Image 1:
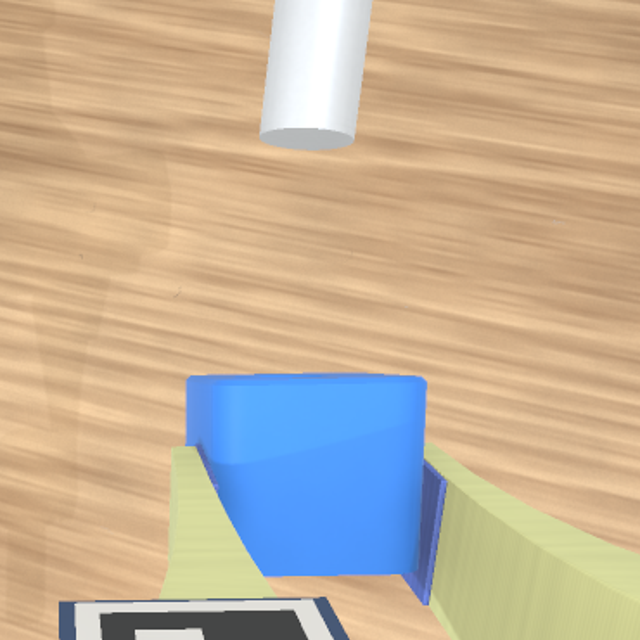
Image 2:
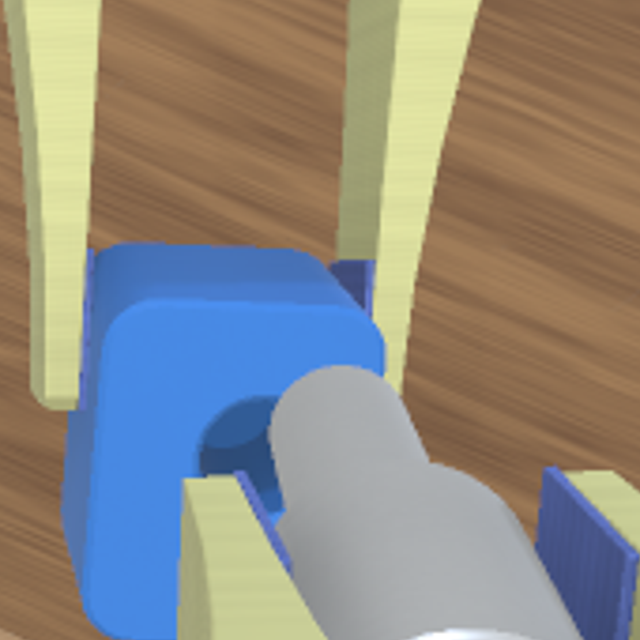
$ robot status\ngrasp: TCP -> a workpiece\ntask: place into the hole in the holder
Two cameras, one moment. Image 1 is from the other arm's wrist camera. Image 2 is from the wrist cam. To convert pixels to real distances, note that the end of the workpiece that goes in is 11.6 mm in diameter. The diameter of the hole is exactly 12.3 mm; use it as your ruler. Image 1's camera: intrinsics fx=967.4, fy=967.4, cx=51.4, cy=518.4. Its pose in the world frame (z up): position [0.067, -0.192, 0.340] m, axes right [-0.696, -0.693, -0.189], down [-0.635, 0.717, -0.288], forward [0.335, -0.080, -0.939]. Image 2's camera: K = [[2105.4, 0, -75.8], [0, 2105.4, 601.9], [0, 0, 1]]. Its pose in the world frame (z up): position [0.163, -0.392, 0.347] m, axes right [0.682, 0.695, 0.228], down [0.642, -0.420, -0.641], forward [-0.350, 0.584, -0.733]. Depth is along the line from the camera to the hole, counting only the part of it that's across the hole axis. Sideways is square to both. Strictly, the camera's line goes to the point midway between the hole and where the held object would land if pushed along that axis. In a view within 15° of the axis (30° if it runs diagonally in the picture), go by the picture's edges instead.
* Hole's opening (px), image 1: (279, 376)
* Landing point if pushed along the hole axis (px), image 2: (275, 339)
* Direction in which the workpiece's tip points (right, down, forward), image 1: [-0.09, 0.98, 0.16]
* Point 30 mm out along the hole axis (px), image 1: (283, 157)
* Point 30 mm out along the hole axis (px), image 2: (321, 569)

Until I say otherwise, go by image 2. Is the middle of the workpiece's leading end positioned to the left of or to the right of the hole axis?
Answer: Right

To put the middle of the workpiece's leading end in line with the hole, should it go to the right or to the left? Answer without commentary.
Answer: Left
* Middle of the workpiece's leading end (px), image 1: (306, 139)
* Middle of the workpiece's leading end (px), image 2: (338, 431)

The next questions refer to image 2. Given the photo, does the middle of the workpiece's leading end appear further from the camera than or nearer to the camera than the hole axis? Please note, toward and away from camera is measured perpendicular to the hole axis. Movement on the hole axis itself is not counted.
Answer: Nearer

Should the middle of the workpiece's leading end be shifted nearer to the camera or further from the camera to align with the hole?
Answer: Further
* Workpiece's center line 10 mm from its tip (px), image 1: (316, 54)
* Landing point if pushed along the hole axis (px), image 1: (300, 378)

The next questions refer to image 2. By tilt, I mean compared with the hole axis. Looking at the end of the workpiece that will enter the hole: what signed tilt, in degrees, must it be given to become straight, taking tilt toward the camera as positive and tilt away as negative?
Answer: 3°

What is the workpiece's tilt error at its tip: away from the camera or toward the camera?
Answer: The tip is off by 3° away from the camera.
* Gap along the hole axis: 29.7 mm

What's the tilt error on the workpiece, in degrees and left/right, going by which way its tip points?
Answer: 5° right

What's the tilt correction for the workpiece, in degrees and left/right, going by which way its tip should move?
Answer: 5° left
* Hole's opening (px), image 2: (261, 460)

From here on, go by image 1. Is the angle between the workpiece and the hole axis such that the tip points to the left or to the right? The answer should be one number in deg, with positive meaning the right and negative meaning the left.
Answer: -6
